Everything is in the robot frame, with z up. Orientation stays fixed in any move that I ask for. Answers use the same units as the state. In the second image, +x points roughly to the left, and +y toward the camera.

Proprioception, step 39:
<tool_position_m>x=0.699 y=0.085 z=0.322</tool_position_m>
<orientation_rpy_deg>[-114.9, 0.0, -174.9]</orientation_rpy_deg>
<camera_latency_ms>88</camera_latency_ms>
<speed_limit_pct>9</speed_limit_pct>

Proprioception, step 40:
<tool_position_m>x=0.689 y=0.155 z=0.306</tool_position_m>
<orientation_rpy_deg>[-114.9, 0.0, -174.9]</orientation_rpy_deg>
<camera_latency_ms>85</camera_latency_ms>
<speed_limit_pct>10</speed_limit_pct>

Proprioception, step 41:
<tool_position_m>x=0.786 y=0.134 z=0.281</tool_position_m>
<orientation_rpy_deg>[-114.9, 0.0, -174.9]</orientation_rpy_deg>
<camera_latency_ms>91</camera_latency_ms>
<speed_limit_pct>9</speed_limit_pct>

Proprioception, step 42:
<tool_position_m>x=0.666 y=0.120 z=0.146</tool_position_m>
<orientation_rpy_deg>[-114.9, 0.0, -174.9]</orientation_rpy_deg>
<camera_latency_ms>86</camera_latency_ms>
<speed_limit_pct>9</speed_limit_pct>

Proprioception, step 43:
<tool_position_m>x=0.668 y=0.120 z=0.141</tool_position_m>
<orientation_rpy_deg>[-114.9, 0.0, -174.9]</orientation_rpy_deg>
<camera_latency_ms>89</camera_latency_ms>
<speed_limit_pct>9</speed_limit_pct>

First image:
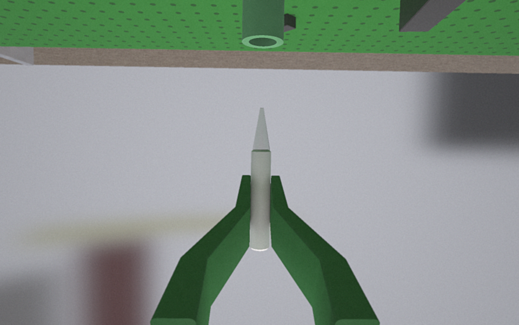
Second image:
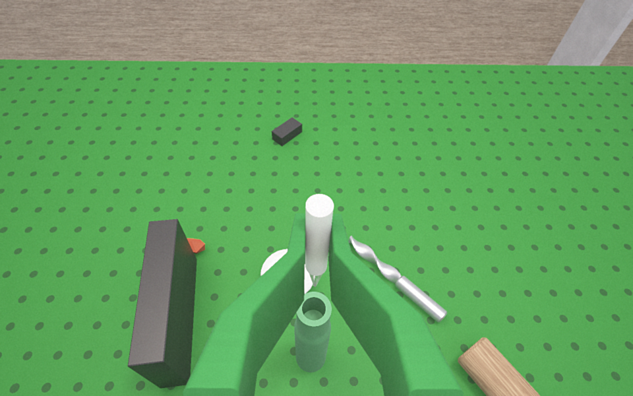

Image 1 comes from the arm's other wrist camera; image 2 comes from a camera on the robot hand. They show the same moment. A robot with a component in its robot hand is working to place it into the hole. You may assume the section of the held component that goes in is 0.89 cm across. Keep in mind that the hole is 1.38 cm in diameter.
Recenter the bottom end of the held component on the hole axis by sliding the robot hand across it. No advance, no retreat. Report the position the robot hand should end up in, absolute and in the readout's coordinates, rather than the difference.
x=0.668 y=0.120 z=0.141

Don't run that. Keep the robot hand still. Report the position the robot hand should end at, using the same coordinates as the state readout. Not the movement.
x=0.668 y=0.120 z=0.141
